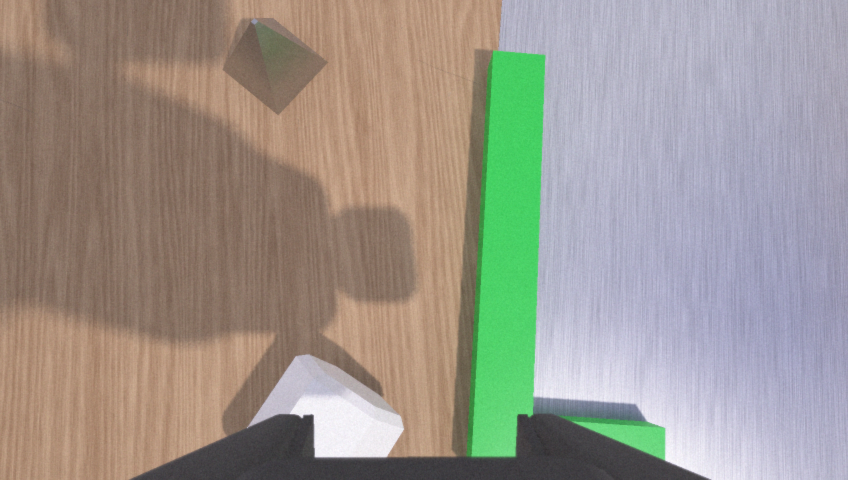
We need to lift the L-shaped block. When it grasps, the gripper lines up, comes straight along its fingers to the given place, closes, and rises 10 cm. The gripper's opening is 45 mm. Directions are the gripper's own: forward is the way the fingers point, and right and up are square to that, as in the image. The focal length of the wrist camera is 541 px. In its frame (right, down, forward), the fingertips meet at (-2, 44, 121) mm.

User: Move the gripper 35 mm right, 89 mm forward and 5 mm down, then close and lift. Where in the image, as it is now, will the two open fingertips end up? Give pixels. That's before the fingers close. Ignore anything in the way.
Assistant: (444, 325) and (559, 325)

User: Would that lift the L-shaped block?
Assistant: Yes.
